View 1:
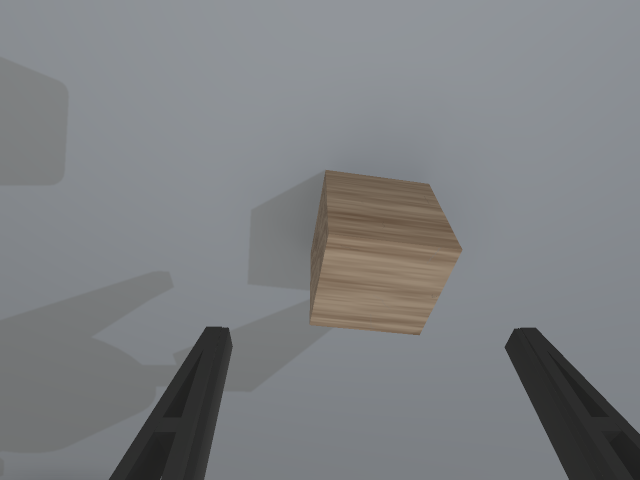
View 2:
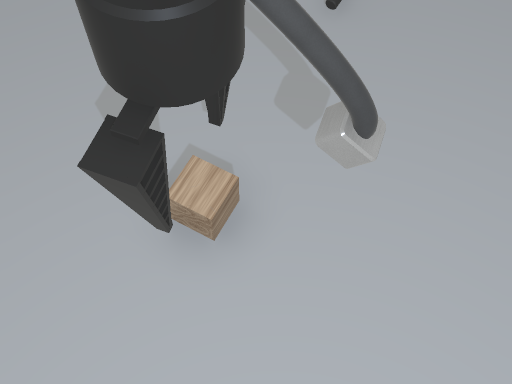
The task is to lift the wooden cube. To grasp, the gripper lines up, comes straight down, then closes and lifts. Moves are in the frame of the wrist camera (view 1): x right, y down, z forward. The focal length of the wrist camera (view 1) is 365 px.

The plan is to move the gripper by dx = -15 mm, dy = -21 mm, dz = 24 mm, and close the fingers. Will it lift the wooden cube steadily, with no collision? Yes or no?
Yes

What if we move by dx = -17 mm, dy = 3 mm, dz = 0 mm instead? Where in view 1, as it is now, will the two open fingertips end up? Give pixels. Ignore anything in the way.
(174, 348) and (452, 348)

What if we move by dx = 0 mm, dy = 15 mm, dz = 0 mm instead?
(231, 386) and (508, 386)

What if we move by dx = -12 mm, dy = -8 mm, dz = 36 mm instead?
(223, 292) and (432, 293)
